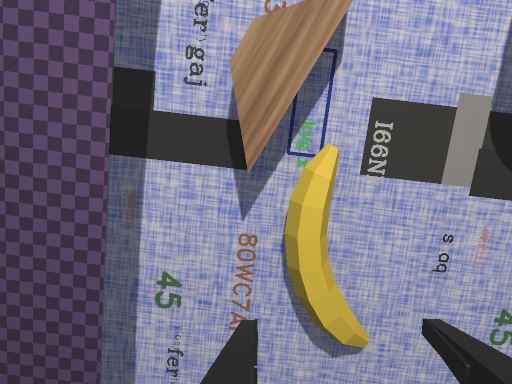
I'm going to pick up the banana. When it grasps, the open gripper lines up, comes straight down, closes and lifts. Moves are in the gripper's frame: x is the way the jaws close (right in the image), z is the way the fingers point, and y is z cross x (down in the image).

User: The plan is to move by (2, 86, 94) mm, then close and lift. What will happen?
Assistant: The fingers miss it, and close on air.
